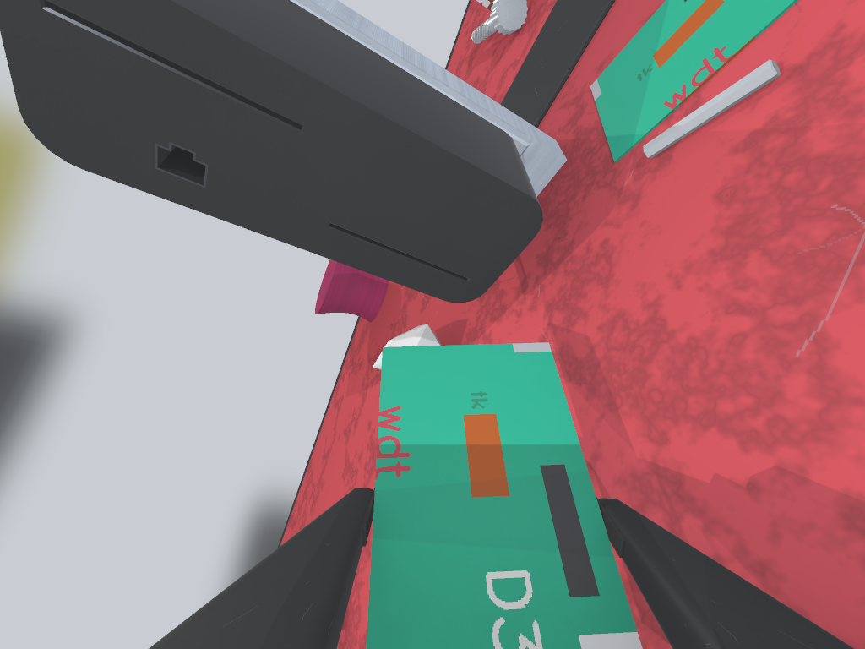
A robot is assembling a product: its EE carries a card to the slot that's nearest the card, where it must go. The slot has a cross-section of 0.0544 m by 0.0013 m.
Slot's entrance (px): [404, 255]
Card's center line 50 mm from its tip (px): [487, 511]
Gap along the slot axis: 33.2 mm
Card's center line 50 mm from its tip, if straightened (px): [487, 511]
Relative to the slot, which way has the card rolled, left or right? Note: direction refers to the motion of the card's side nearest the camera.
Left
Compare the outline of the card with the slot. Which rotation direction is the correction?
Clockwise
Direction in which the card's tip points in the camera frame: [-0.04, -0.76, 0.65]
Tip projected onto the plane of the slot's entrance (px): [457, 276]
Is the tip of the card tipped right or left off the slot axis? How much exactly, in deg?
0 deg
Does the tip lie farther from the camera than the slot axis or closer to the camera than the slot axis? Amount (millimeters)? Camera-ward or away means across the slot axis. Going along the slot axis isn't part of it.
Farther, 11.8 mm
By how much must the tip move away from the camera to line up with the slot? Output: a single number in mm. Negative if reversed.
-11.8
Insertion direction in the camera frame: [-0.04, -0.76, 0.65]
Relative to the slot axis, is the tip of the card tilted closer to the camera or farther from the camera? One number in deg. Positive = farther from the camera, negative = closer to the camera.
0
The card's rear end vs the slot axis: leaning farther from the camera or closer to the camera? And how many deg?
0 deg
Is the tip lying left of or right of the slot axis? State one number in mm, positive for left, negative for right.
-19.2
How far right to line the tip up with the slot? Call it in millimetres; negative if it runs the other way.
-19.2
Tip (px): [466, 345]
